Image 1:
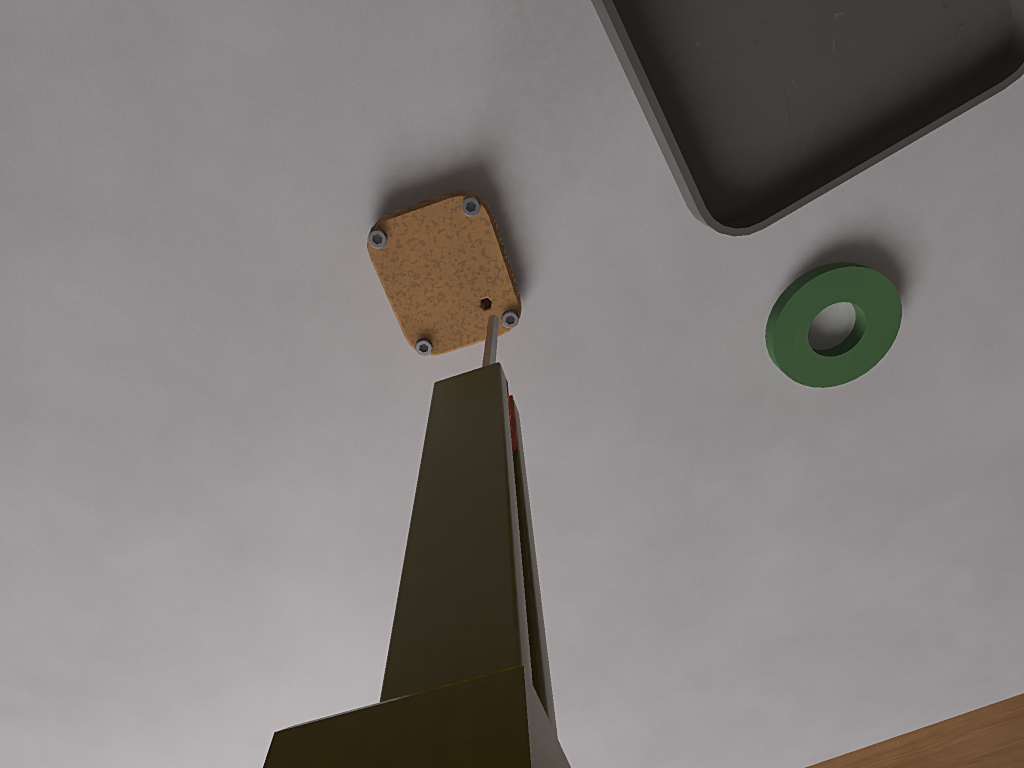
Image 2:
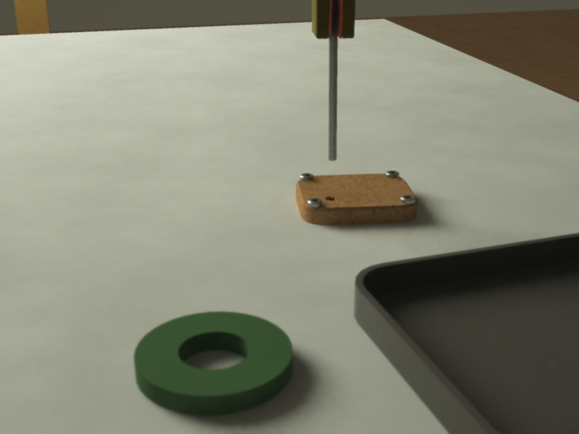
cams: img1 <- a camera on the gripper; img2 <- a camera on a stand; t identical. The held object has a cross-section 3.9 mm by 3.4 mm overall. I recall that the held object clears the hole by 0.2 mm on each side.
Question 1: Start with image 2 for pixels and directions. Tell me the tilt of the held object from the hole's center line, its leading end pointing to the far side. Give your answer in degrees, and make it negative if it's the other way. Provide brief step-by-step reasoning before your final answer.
Leading end at [332, 159]
50 mm back along its center line: [333, 40]
If it were straight, that would be at [334, 41]
The difference has a component of 1.3 px to the far side
At about 0.46 px/mm, that's 1.3 / 0.46 = 2.8 mm
Its tail end leans asin(2.8 / 50) = 3° that way, so its leading end points to the near side
Answer: -3
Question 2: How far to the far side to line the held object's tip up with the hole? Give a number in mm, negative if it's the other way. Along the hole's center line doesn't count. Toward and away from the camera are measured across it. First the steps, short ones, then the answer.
Image 2: leading end at [332, 159], hole at [330, 198]
Image 1: leading end at [493, 319], hole at [486, 303]
Let g be the gap along the axis, d the offset away from image 2's camera, and s the offset to the right in image 2
s ≈ 0.3 mm
In image 2 it looks 16.5 mm out along the axis: 0.93 g + 0.36 d = 16.5
In image 1 it looks 2.2 mm across the axis (right is positive): -0.99 d - 0.17 s = 2.2
Solving: g = 18.6 mm, d = -2.3 mm
Answer: 2.3
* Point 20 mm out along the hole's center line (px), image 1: [486, 323]
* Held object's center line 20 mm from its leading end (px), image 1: [490, 344]
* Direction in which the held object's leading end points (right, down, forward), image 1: [0.01, -0.45, 0.89]
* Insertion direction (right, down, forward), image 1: [-0.05, -0.43, 0.90]
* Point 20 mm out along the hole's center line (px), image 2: [331, 154]
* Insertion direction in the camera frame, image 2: [0.00, 0.92, 0.38]
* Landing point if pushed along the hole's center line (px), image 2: [331, 200]
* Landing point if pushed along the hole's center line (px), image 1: [492, 301]
